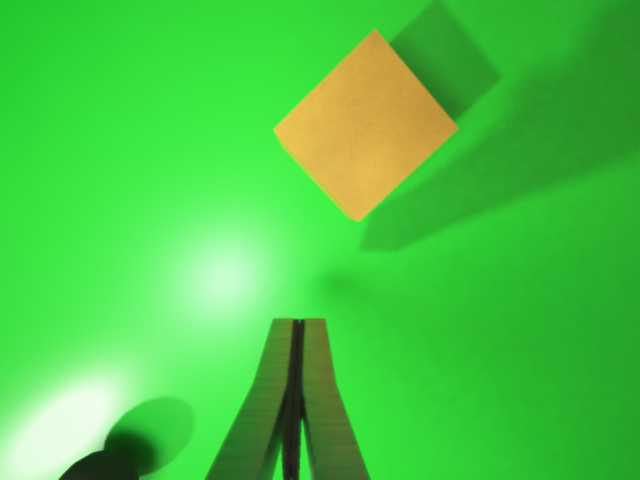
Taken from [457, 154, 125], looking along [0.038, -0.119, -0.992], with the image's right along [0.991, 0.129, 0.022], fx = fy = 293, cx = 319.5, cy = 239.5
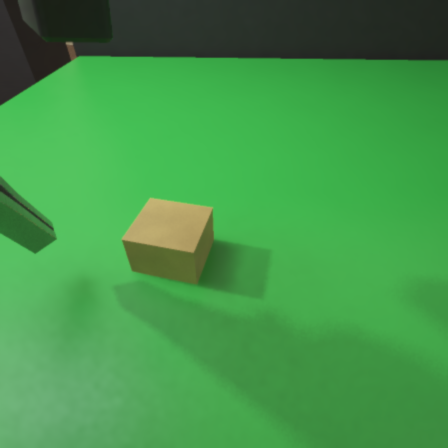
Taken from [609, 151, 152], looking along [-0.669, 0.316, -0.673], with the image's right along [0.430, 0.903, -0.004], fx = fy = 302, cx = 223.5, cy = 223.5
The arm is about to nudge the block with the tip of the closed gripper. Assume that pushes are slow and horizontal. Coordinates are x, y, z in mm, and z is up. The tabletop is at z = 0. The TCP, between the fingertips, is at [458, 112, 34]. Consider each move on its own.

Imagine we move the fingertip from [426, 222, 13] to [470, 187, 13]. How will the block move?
It slides, and turns clockwise by about 25° (seen from above).

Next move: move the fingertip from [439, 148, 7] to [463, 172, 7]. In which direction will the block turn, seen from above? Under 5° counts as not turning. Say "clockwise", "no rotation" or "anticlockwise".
no rotation

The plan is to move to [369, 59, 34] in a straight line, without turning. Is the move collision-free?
Yes

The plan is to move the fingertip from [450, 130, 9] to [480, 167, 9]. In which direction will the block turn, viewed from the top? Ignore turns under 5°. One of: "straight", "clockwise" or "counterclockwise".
counterclockwise

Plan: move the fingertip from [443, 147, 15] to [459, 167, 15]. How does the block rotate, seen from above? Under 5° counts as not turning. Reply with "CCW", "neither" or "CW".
neither
